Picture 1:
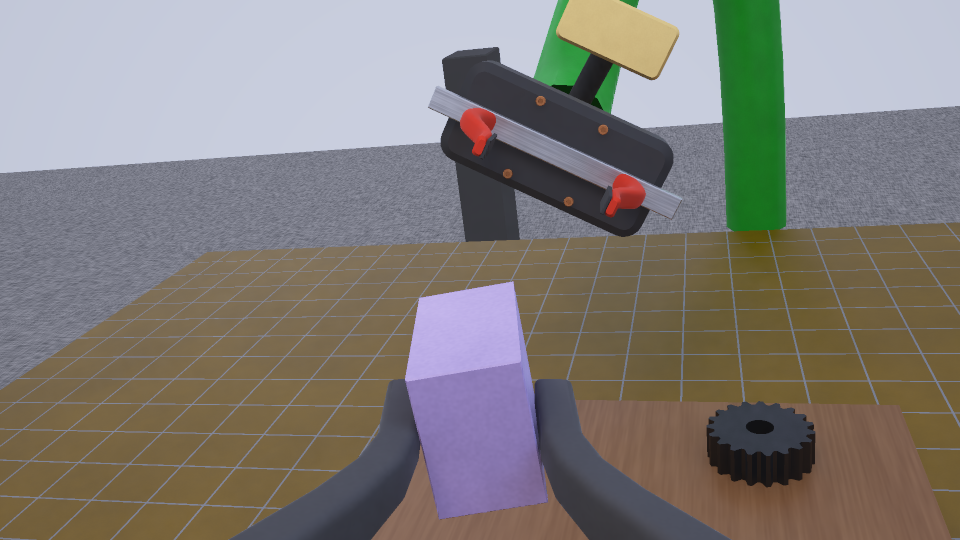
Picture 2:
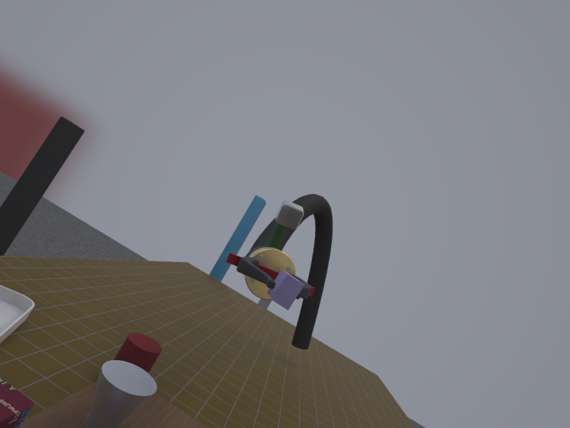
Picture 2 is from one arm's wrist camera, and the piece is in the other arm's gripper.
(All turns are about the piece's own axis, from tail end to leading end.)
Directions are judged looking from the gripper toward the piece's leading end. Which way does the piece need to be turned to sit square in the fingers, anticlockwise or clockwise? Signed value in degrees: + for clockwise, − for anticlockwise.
11
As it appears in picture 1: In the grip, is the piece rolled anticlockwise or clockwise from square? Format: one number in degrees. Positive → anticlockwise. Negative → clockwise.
11
